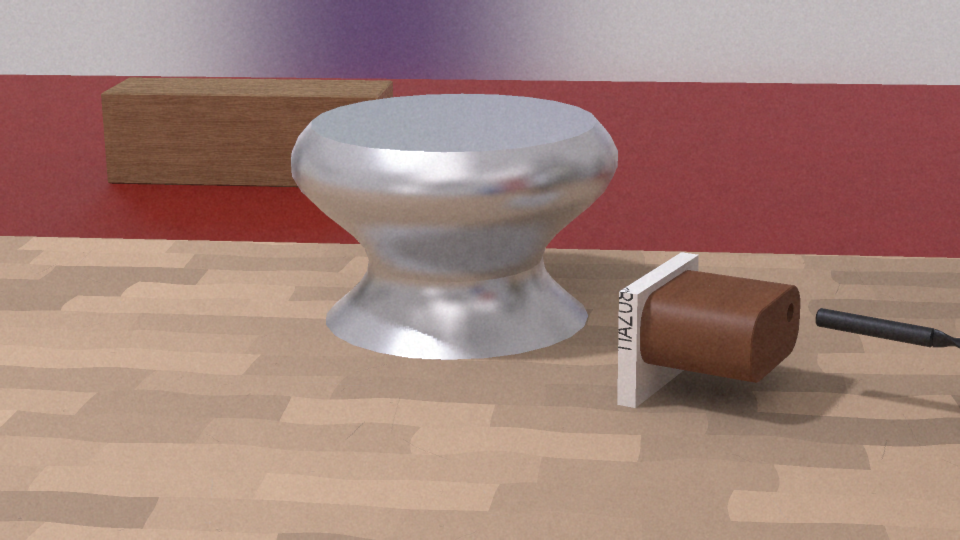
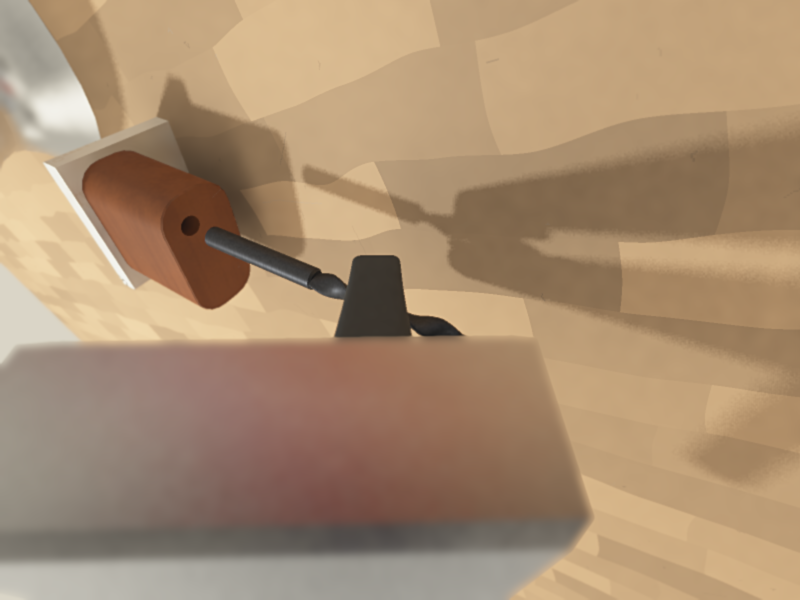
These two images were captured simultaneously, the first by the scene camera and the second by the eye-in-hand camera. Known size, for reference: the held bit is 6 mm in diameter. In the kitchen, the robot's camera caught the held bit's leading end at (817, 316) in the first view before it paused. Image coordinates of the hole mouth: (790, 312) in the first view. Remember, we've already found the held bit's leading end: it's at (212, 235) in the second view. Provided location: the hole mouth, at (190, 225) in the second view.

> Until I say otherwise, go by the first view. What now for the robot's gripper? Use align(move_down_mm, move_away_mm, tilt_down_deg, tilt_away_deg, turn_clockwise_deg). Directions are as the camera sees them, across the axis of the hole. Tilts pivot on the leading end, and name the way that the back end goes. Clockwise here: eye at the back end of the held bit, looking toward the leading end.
align(0.0, 0.0, -2, -1, 0)
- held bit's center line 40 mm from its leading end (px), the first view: (944, 340)
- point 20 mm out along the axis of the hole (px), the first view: (851, 321)
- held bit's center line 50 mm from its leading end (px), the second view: (360, 298)
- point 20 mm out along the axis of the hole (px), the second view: (239, 249)
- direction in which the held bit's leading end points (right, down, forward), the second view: [-0.87, -0.36, 0.33]
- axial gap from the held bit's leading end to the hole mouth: 9 mm
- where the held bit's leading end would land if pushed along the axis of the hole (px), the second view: (190, 225)
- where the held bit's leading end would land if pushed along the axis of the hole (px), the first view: (790, 312)
